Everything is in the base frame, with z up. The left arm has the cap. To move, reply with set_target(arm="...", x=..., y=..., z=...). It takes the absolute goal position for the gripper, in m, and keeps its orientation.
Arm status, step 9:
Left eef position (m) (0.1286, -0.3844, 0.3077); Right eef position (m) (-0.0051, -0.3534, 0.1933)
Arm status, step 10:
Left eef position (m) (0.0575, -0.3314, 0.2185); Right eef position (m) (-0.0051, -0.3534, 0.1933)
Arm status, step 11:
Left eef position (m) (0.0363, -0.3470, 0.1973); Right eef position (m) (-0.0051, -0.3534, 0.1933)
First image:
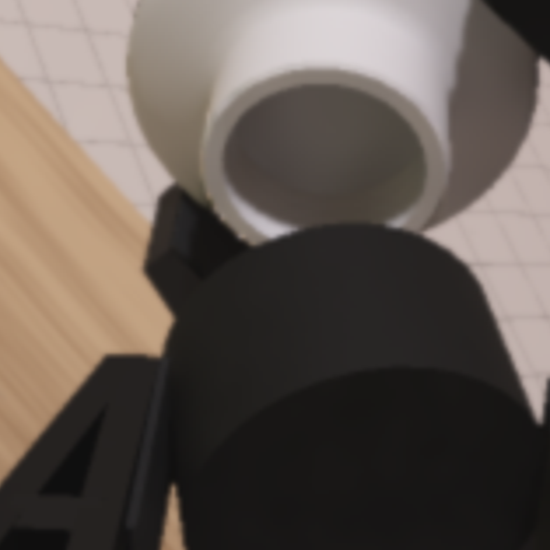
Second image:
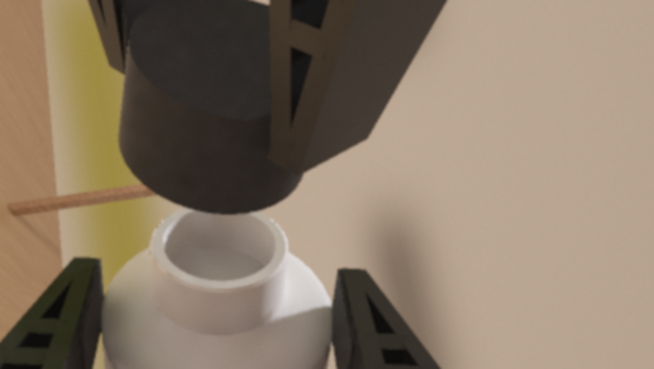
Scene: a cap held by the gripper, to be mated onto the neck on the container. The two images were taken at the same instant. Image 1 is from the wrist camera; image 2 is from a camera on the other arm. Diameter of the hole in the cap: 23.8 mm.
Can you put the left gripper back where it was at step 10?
set_target(arm="left", x=0.0575, y=-0.3314, z=0.2185)

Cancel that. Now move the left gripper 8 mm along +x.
set_target(arm="left", x=0.0443, y=-0.3470, z=0.1973)
